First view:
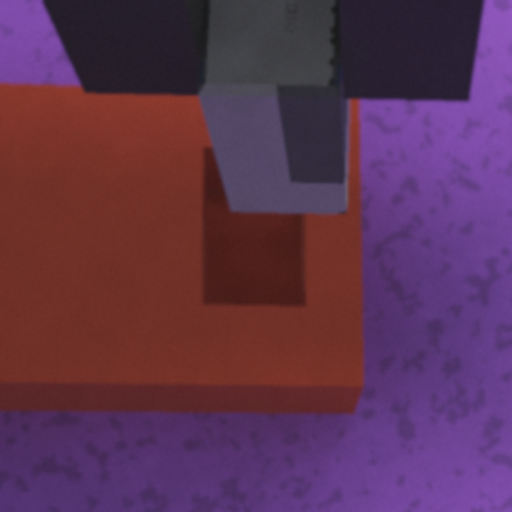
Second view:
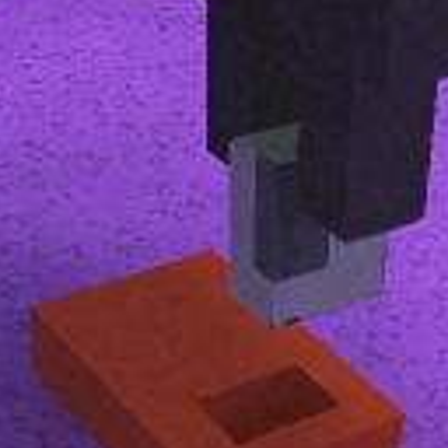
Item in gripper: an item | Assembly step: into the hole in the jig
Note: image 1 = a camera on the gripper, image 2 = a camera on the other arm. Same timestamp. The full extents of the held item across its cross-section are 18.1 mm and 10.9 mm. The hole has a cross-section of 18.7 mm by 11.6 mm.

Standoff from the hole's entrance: 20.2 mm
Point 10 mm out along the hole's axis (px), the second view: [273, 347]
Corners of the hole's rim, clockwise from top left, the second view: [193, 401], [295, 363], [341, 404], [237, 445]
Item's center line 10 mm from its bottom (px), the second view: [308, 231]
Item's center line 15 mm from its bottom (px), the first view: [281, 42]
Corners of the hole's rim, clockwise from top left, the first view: [203, 146], [304, 149], [305, 306], [201, 304]
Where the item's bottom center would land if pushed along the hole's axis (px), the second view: [291, 412]
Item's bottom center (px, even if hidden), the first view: [292, 127]
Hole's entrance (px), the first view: [254, 225]
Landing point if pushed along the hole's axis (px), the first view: [286, 212]
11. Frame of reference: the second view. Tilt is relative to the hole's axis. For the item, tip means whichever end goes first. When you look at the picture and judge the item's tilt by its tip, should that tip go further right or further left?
The tip should go further left.
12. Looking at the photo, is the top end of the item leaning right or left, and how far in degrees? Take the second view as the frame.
Left, 4°
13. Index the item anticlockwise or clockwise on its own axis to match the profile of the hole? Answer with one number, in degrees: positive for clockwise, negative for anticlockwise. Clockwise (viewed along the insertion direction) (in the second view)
-2
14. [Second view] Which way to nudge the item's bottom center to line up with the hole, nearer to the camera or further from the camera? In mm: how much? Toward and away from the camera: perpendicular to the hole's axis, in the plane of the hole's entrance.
1.7 mm further
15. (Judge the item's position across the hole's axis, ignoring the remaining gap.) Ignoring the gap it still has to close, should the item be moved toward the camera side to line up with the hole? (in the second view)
No
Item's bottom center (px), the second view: [305, 297]
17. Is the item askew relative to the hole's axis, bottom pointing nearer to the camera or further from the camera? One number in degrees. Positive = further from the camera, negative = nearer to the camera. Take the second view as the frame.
-5
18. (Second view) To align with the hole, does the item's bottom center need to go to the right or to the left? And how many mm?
3.6 mm left
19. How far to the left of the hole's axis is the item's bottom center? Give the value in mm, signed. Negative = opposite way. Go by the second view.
-3.6
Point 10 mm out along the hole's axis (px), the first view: [254, 188]
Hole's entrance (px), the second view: [267, 403]
